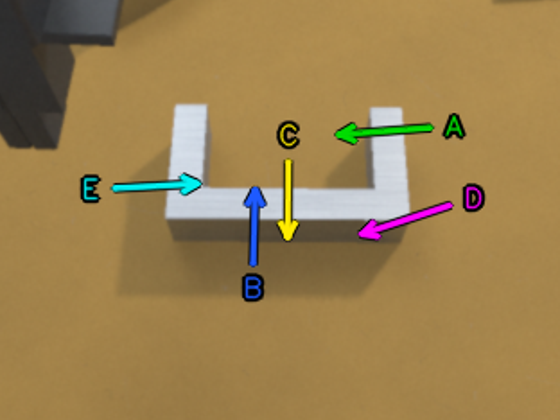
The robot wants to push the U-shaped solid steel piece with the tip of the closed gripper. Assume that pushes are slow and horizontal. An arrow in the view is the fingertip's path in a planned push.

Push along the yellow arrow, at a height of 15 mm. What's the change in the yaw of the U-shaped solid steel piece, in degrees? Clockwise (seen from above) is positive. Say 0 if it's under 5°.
0
